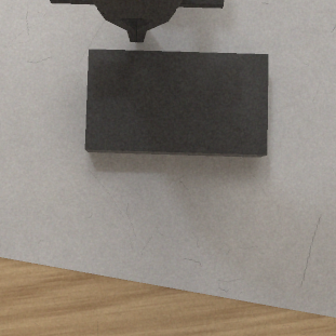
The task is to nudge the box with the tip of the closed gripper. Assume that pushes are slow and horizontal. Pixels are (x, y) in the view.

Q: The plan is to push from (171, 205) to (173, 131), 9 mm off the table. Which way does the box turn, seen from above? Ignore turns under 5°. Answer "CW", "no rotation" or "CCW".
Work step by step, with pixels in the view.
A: In the view, it goes mostly up.
The center of mass is at (176, 104).
The push's line passes through the center of mass.
Pushing up, through the center of mass, slides it with almost no turn.
Answer: no rotation
